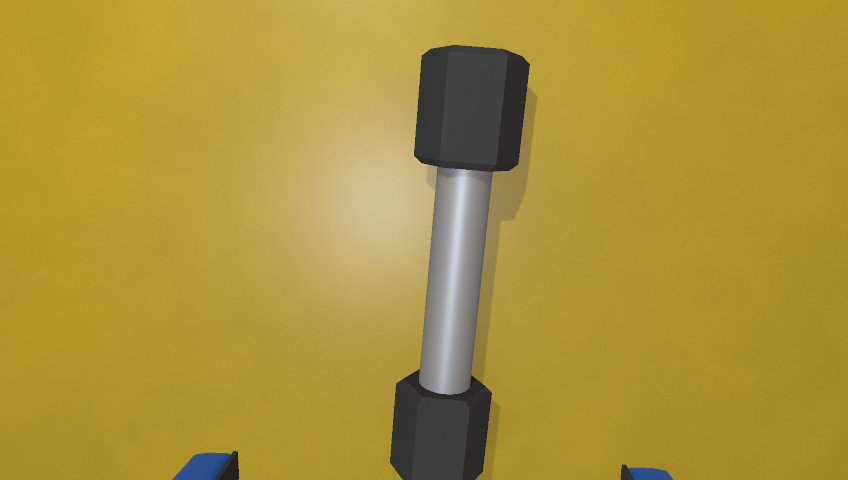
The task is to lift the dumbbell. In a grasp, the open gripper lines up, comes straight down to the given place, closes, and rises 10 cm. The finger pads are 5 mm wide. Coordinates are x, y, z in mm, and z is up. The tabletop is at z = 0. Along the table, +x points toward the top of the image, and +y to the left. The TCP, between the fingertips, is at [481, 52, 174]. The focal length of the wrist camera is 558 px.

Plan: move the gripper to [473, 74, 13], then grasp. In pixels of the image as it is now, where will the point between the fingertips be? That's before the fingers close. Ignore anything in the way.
[392, 275]

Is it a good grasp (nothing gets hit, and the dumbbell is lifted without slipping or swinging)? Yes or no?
No
